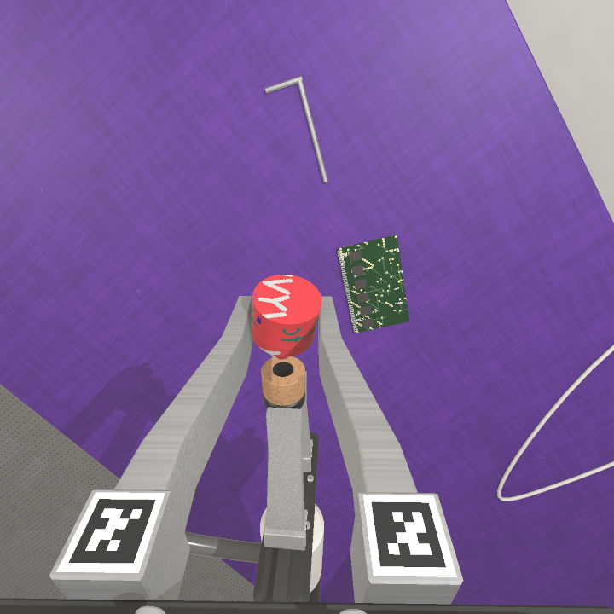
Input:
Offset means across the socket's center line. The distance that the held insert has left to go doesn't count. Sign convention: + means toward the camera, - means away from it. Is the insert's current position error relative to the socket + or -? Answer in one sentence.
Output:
The error is +.
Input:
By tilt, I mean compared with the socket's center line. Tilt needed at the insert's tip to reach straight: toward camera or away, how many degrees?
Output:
Toward, 14°
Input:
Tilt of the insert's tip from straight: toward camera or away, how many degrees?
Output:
Away, 14°
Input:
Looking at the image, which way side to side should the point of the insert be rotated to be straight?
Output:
Right
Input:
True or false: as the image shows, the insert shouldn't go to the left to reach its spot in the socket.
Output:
True
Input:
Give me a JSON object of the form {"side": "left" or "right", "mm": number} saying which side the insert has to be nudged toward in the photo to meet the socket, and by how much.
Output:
{"side": "right", "mm": 0.9}
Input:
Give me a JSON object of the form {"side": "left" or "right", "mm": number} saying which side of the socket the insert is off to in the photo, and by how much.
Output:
{"side": "left", "mm": 0.9}
